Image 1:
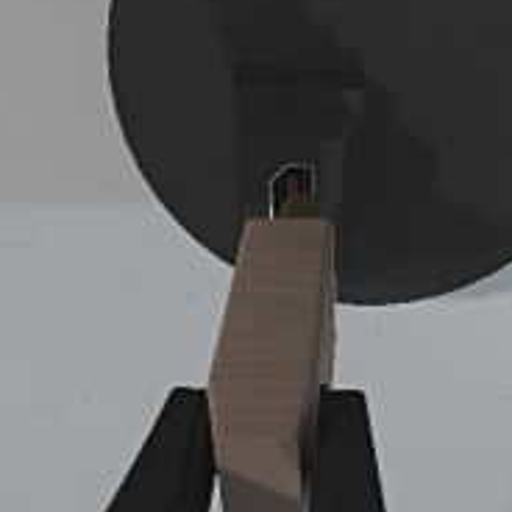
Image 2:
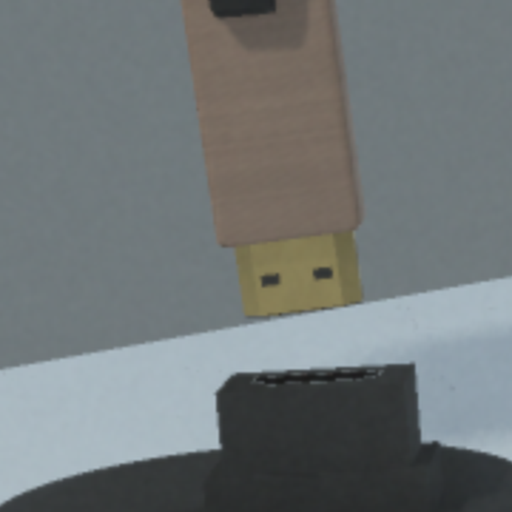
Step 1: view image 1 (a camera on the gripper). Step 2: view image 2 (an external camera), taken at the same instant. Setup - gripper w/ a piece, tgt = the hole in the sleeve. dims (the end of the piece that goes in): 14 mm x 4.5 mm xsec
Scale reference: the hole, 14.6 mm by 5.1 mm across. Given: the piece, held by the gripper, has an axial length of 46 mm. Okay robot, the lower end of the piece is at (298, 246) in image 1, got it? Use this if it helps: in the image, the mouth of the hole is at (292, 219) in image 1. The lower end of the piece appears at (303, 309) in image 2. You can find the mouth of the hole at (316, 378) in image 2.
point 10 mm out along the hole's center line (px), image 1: (285, 261)
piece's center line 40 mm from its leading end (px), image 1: (267, 450)
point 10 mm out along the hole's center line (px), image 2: (309, 294)
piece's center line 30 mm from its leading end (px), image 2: (266, 56)
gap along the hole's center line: 8.0 mm
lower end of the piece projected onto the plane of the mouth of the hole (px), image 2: (309, 376)
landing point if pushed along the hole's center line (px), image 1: (303, 212)
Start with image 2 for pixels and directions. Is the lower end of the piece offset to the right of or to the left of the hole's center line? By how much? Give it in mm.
left, 0.8 mm
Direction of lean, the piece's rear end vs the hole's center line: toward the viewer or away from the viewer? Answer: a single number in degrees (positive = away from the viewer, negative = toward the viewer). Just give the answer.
1
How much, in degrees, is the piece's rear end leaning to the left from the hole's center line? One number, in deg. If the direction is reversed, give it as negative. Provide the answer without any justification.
3
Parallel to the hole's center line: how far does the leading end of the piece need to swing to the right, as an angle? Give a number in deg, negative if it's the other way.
-3
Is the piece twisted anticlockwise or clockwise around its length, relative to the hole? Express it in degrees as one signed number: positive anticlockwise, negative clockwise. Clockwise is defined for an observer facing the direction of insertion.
3
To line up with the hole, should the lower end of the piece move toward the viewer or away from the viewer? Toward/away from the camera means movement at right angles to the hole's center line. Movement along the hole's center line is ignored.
toward
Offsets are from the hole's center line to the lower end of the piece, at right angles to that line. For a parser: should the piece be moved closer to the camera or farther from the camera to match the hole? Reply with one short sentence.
It should be moved closer to the camera.
